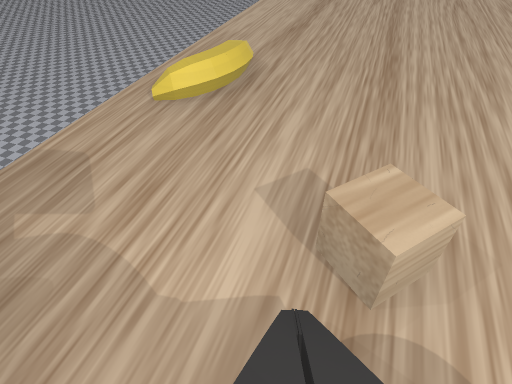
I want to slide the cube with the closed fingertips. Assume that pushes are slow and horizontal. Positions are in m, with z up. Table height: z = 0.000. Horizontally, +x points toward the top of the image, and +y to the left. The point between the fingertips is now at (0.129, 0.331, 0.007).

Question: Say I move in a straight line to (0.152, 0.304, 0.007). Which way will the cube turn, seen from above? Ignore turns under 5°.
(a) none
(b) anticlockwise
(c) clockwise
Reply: a
